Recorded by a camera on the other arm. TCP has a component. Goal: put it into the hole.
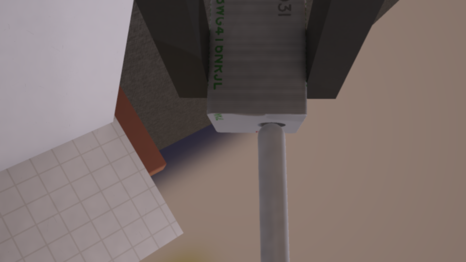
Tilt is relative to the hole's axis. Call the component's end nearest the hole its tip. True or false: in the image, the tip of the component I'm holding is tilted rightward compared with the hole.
False
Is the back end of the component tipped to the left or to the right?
right
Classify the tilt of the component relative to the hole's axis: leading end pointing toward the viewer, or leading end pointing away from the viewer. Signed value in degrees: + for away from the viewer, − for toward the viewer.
-0.7
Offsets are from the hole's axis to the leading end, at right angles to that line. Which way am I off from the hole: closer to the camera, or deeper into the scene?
Closer to the camera.
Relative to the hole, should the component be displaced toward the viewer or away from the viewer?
Away from the viewer
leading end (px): [270, 123]
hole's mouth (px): [271, 125]
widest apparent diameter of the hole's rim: 29 px
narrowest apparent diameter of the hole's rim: 5 px
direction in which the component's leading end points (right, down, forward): [-0.01, -0.99, 0.16]
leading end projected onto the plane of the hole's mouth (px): [271, 116]
